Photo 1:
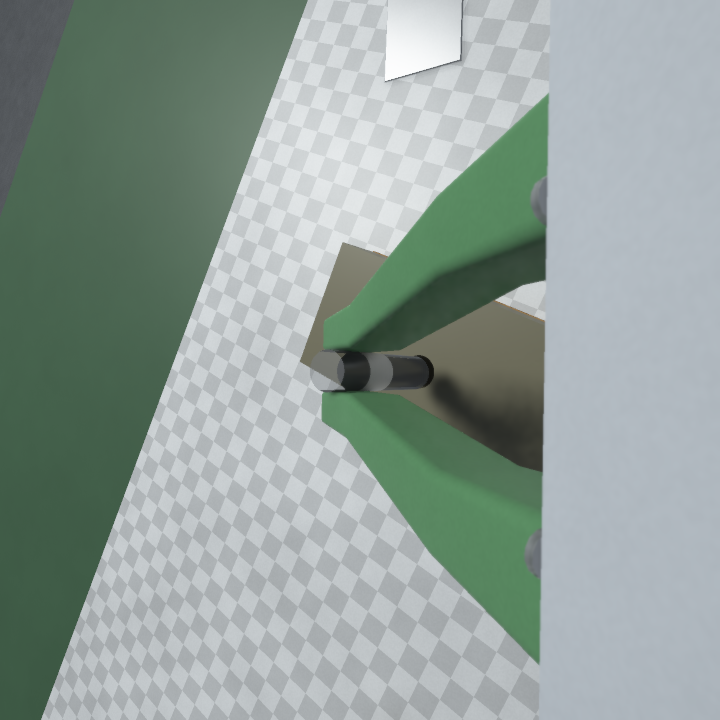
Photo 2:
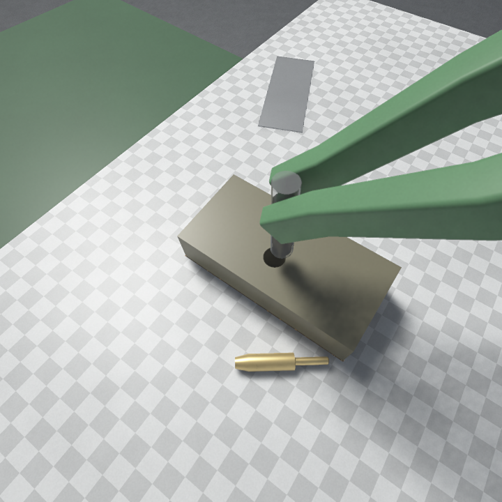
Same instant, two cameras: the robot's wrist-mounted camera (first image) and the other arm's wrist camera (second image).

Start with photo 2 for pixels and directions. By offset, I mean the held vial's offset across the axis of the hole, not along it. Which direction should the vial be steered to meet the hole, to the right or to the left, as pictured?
It should be steered to the left.
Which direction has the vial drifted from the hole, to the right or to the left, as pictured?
It has drifted to the right.
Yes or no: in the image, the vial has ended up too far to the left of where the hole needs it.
No
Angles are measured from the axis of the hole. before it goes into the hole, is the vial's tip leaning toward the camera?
yes
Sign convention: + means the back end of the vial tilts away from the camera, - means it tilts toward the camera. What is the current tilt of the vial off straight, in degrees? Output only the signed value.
+2
